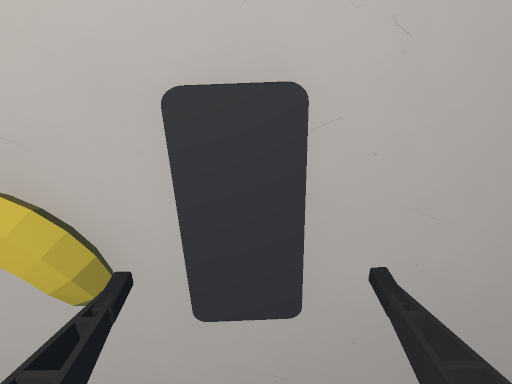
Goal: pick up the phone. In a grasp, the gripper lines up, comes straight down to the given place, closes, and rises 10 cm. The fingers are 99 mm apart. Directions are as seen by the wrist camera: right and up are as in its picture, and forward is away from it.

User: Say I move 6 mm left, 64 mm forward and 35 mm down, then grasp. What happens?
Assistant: It's held firmly, and lifts cleanly.

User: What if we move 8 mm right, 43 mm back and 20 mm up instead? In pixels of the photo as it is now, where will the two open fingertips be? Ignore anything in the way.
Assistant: (101, 247) and (449, 241)
